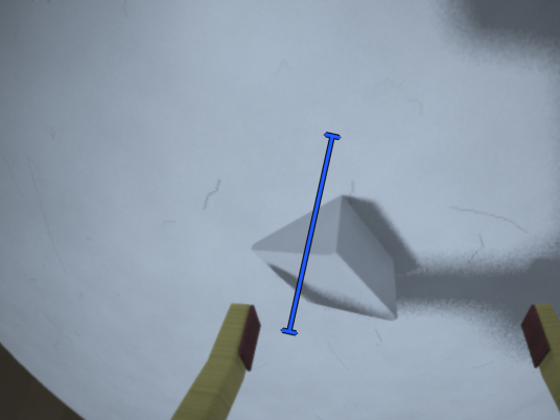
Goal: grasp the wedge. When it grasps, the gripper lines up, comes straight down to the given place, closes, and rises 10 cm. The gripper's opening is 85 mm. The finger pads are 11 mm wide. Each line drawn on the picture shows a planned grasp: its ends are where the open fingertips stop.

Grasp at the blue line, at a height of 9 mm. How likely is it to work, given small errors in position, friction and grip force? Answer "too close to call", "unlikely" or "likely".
unlikely
